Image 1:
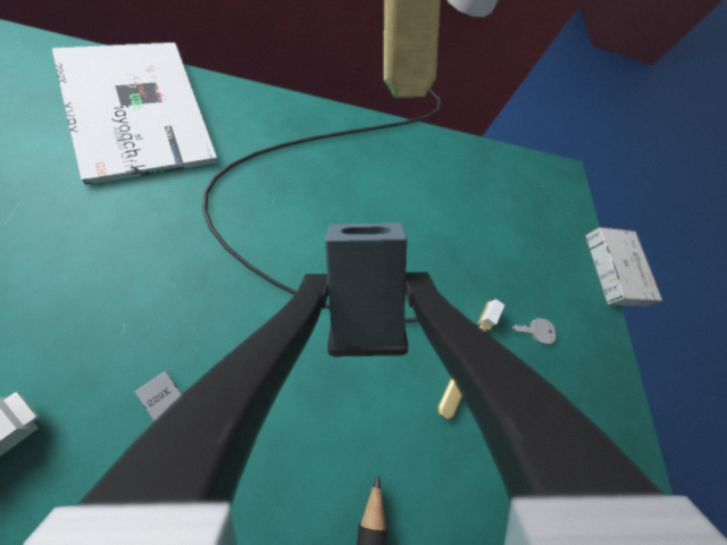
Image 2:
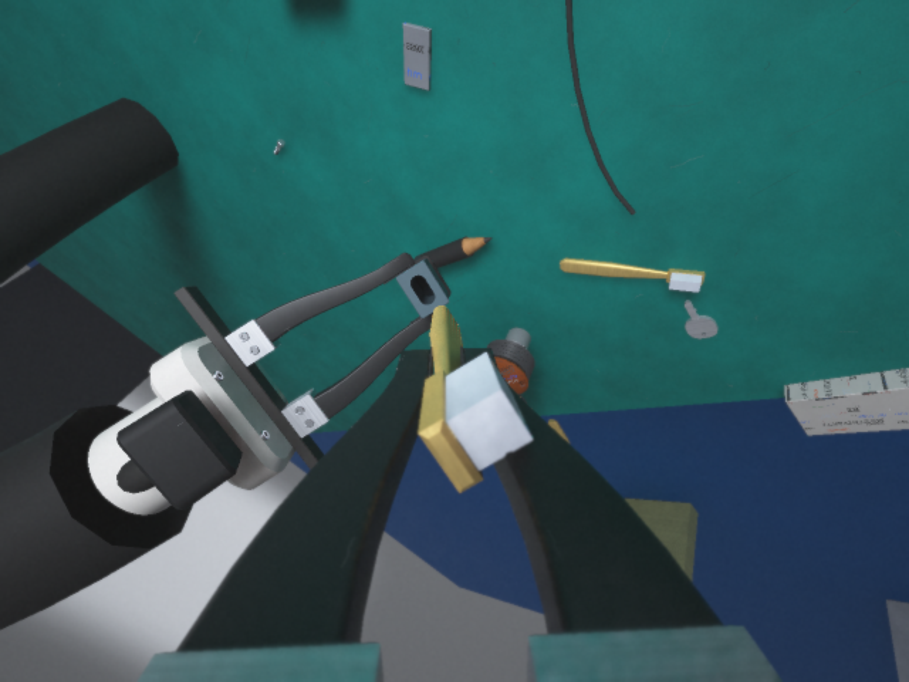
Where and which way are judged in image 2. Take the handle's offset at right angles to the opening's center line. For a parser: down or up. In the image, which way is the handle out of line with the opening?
down
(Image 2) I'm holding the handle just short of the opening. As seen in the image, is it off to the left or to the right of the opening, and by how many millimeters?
To the right, 11 mm
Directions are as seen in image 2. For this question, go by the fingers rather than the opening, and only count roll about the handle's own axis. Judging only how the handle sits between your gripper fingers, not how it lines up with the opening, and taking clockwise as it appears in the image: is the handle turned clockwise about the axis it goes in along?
No
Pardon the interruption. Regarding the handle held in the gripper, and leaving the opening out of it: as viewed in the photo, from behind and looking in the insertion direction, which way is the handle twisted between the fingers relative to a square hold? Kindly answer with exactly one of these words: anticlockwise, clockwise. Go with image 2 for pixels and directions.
anticlockwise
